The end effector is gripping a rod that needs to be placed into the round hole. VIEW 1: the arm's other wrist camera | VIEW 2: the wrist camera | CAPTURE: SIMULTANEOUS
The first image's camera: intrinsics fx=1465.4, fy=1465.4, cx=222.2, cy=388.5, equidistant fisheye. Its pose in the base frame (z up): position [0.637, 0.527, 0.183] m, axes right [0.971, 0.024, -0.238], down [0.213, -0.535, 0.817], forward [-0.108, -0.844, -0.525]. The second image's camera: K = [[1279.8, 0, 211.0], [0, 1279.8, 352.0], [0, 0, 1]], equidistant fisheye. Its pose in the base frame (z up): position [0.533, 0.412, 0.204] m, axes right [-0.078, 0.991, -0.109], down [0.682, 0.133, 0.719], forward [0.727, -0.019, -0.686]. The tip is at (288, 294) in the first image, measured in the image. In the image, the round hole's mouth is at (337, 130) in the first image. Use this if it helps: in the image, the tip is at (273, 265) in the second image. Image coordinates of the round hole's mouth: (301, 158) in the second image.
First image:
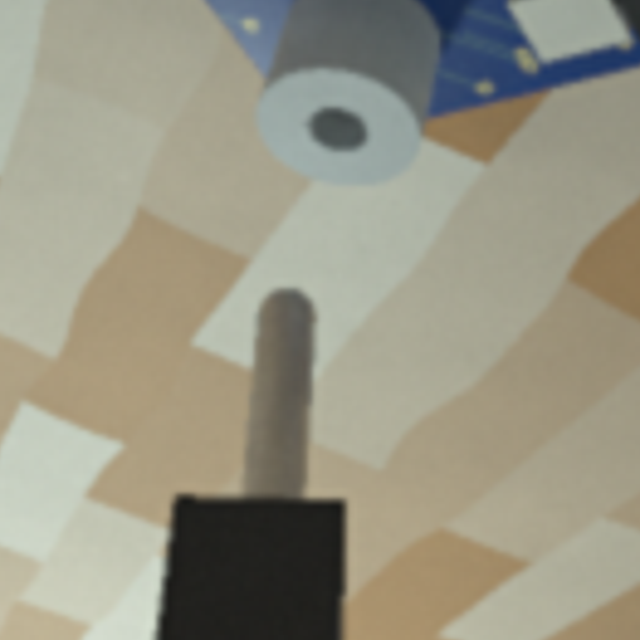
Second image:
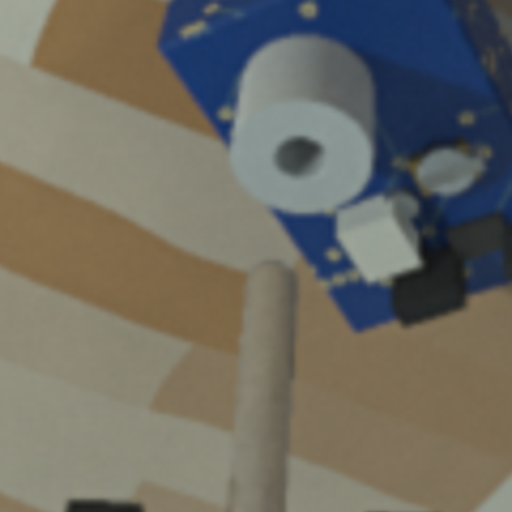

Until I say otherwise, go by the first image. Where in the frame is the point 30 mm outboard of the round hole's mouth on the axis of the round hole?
(274, 367)
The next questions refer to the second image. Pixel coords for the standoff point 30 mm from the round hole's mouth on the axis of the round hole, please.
(284, 335)
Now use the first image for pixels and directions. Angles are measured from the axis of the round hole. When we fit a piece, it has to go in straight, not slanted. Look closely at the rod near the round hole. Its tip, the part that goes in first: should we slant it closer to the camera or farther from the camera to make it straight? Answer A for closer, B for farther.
A
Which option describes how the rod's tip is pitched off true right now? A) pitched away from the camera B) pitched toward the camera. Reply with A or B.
A
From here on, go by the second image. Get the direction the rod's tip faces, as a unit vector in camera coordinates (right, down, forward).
[0.08, -0.82, 0.57]
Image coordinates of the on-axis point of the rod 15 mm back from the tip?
(265, 381)
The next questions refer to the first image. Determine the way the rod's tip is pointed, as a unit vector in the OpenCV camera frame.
[0.08, -0.82, 0.57]
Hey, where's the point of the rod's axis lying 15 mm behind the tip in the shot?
(278, 426)
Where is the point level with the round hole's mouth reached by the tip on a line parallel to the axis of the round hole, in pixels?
(330, 141)
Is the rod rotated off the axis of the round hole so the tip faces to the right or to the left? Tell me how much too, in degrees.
9 degrees left
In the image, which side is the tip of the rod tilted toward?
Left
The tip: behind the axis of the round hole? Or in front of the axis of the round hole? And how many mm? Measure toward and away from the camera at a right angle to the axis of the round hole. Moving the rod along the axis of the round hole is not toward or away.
1.9 mm behind
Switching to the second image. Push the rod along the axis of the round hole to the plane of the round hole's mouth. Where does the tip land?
(286, 152)
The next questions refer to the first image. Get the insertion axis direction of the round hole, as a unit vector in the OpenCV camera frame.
[0.24, -0.82, 0.52]
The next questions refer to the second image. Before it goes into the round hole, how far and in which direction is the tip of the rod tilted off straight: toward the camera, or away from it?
9° toward the camera
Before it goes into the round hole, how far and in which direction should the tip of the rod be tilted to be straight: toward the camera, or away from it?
9° away from the camera
